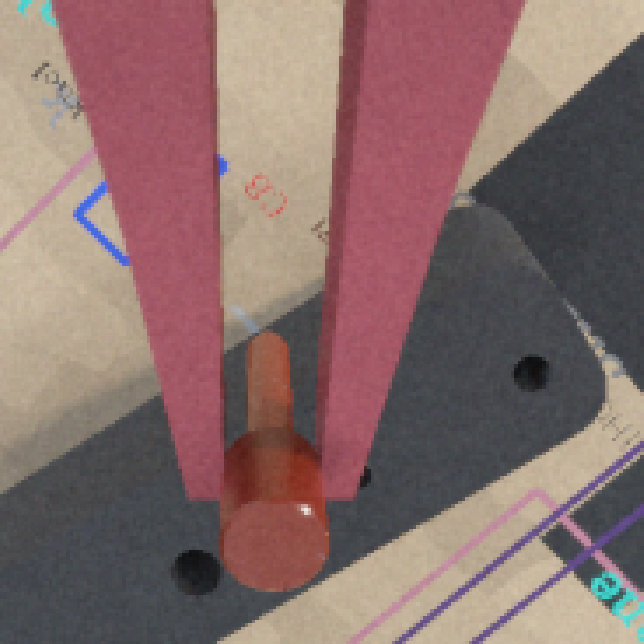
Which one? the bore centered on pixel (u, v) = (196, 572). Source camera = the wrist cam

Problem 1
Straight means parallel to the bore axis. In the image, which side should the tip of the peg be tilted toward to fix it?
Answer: Right
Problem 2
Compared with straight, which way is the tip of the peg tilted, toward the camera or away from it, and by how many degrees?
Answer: Toward the camera, 8°
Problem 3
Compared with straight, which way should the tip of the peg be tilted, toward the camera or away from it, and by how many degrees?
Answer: Away from the camera, 8°
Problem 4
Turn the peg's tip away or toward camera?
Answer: away
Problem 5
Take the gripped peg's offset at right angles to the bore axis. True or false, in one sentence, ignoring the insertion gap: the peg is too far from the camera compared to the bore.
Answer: False, it is not too far from the camera.
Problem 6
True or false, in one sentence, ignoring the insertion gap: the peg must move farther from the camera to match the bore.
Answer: True, it must move farther from the camera.
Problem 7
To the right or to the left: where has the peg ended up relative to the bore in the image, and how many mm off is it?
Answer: To the right, 5.5 mm
